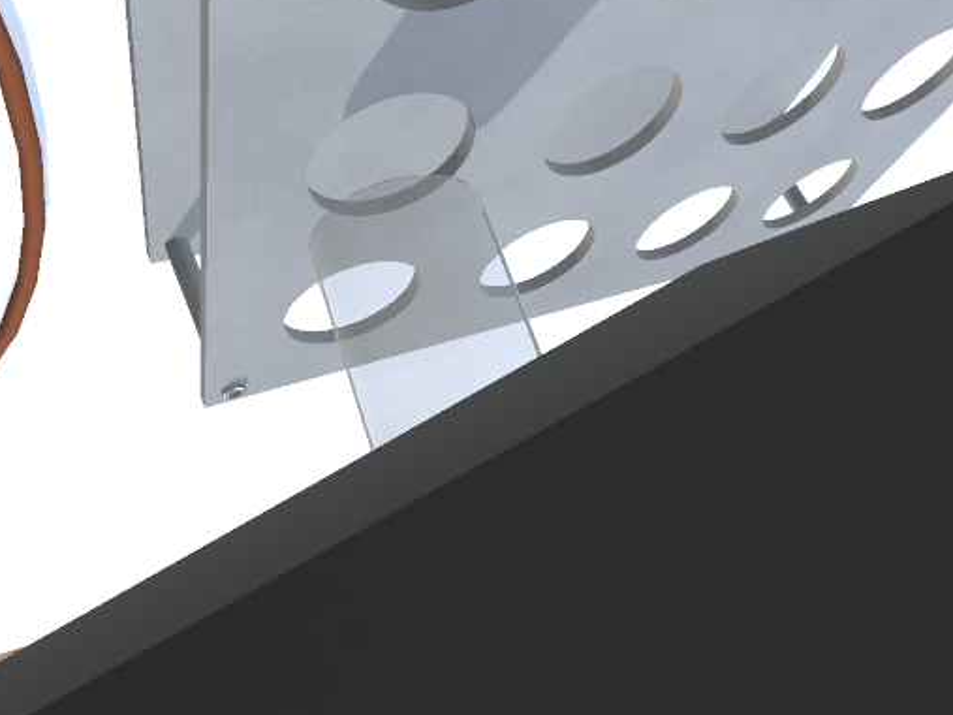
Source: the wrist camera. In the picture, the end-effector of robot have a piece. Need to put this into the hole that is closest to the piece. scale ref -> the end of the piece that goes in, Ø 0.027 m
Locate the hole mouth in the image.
(393, 159)
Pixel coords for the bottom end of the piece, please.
(396, 224)
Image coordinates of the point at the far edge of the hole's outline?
(413, 202)
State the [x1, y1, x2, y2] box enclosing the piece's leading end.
[315, 174, 472, 267]
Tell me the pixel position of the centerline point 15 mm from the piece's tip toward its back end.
(426, 310)
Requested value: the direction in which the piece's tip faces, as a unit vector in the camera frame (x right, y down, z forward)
[-0.34, -0.89, 0.30]
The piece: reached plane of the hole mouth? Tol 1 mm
no
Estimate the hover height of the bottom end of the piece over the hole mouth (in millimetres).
9.7 mm
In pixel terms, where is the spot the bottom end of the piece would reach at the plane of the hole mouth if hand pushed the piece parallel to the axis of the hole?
(371, 173)
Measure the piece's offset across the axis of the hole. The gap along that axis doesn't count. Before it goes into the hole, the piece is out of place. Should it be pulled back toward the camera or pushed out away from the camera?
Pulled back
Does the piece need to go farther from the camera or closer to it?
Closer to the camera, by 1.1 mm.
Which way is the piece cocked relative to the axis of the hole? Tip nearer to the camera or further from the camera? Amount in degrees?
nearer, 1°
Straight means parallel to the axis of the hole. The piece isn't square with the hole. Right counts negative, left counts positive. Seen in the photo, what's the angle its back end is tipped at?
6°
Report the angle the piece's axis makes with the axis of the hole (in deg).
6°
